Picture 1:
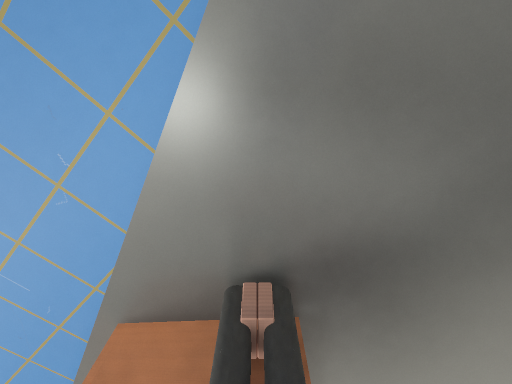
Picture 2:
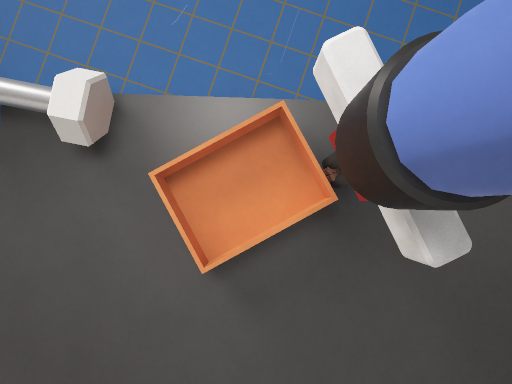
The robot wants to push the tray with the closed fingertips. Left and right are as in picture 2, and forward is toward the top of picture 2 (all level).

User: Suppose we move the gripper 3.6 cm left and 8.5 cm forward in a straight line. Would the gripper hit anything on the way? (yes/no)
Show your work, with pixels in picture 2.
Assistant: Path of the gripper's tip: (337, 170) to (299, 83)
Height above the table: 0.6 cm to 0.6 cm
Nothing is in the way.
Answer: no
